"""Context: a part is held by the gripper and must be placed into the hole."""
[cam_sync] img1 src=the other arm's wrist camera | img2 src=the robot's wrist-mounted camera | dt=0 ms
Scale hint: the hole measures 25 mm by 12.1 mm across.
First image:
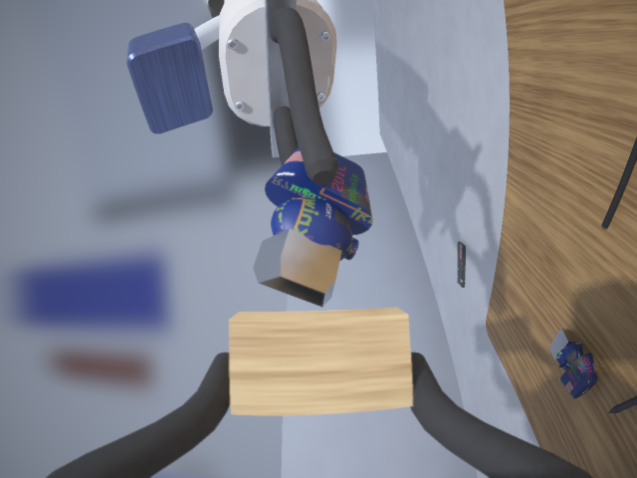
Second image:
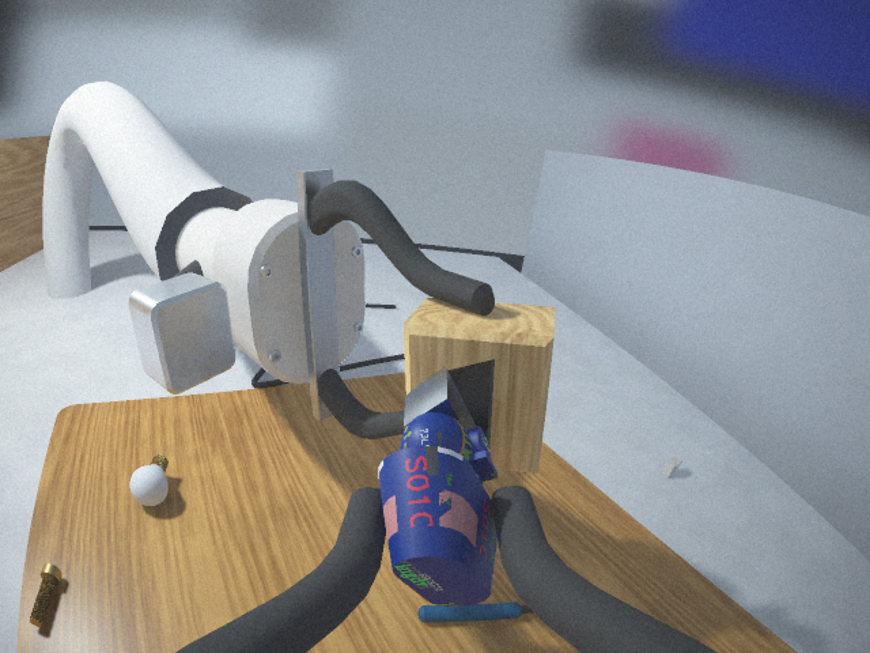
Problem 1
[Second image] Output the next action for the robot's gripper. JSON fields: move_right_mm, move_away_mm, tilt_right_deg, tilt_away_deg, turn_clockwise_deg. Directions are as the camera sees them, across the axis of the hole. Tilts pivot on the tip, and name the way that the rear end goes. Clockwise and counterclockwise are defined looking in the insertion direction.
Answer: {"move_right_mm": 5.7, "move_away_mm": 3.2, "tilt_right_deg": -18, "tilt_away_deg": -10, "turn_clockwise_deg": 20}

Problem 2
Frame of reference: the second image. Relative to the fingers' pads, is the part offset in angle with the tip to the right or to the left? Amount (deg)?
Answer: 0°

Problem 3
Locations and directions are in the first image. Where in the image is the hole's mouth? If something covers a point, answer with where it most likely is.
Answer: (316, 316)

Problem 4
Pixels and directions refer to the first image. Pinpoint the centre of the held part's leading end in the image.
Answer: (296, 290)

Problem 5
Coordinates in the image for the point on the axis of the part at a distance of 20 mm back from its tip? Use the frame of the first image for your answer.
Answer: (313, 228)

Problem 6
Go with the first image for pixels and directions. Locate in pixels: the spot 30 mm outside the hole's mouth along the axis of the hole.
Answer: (312, 211)

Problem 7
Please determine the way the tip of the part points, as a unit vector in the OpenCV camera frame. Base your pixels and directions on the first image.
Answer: [-0.20, 0.82, -0.53]

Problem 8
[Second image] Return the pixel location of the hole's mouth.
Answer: (464, 406)

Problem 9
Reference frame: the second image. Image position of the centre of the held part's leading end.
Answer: (441, 399)

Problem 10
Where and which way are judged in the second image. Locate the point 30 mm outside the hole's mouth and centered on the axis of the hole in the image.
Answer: (434, 481)

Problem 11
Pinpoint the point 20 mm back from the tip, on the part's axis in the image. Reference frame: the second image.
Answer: (442, 467)

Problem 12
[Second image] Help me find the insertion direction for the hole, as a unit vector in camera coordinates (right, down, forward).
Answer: [0.25, -0.36, 0.90]

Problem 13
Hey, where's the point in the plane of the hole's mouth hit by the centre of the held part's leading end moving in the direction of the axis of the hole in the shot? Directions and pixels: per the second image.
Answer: (448, 387)

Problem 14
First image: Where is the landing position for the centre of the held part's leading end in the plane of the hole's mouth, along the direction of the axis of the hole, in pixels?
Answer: (297, 315)
